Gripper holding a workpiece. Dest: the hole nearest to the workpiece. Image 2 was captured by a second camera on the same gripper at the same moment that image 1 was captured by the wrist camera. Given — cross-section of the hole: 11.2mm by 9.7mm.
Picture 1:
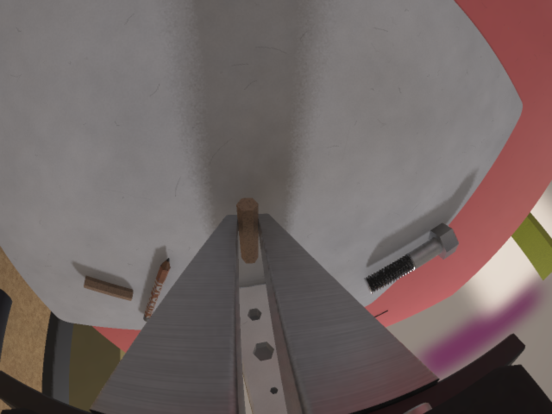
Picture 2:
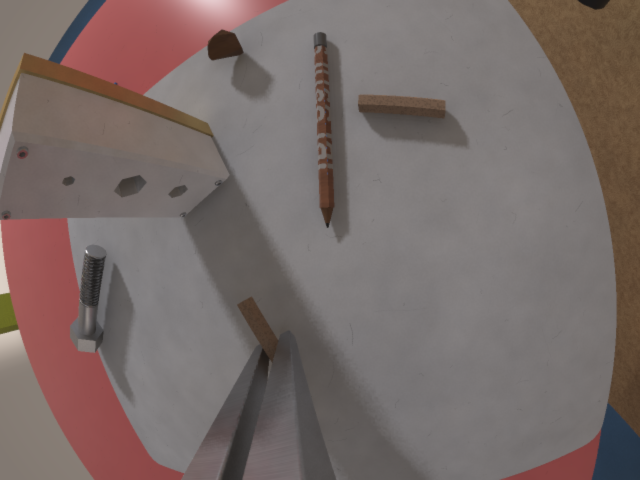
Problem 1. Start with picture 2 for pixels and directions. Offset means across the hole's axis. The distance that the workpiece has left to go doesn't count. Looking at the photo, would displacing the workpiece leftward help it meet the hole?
Yes
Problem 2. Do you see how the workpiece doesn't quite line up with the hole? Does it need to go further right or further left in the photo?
It needs to go further left.
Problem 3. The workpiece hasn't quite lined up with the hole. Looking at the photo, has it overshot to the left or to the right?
It has overshot to the right.
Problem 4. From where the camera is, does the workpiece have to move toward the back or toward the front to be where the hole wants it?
front
